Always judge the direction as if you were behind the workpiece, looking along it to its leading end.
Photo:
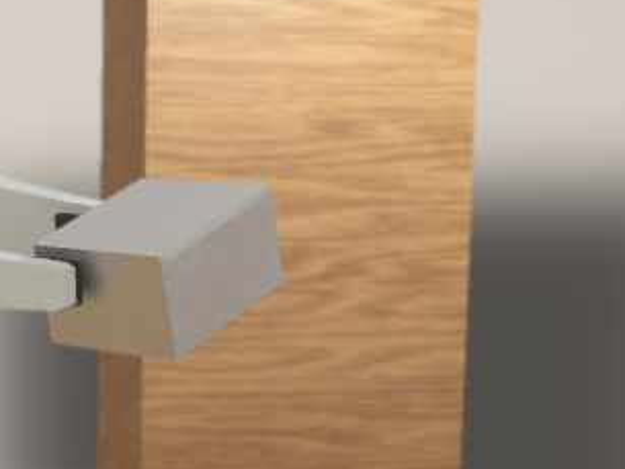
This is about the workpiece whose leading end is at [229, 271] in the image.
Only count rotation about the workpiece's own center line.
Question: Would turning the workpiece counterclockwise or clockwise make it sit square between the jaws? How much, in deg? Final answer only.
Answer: counterclockwise, 12 degrees

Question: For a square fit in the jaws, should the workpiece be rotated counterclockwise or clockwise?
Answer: counterclockwise
